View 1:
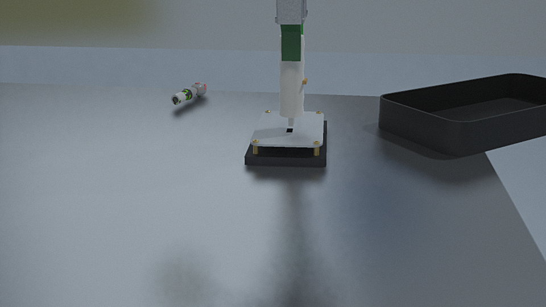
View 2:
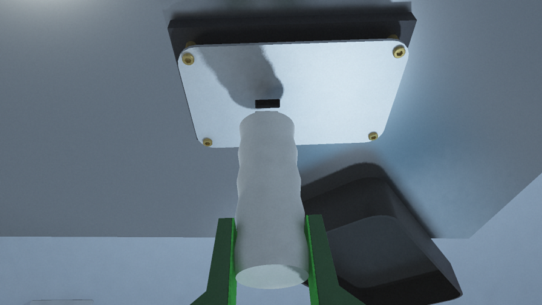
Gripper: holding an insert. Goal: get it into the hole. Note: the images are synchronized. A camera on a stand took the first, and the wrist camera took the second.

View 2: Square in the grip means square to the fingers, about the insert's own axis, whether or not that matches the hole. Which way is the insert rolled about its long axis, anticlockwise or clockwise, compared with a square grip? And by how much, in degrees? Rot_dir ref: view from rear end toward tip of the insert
3° clockwise
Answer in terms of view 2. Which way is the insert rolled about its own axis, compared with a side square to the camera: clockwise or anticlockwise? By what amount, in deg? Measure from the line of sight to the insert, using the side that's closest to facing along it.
3° clockwise
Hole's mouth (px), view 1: [289, 130]
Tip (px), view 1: [291, 124]
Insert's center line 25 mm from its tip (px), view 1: [291, 99]
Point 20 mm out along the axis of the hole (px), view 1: [289, 110]
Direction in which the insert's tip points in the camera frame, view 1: [0.01, 0.93, 0.36]
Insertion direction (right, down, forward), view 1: [0.01, 0.93, 0.36]
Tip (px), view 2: [266, 114]
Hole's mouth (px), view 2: [267, 103]
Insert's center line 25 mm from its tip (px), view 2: [267, 150]
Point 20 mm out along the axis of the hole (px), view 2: [268, 131]
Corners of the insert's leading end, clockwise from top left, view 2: [255, 111], [277, 111], [277, 117], [255, 117]
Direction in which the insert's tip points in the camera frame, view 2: [-0.03, -0.75, 0.67]
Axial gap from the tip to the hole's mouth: 6.0 mm
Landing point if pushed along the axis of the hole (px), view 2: [266, 106]
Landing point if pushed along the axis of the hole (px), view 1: [291, 130]
